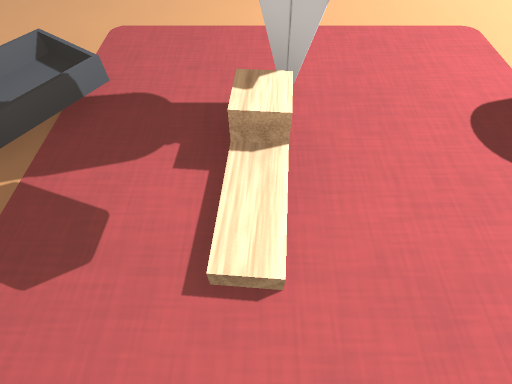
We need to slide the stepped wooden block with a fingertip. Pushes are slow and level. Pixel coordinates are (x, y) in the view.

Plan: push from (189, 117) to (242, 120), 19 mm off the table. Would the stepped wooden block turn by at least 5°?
Yes
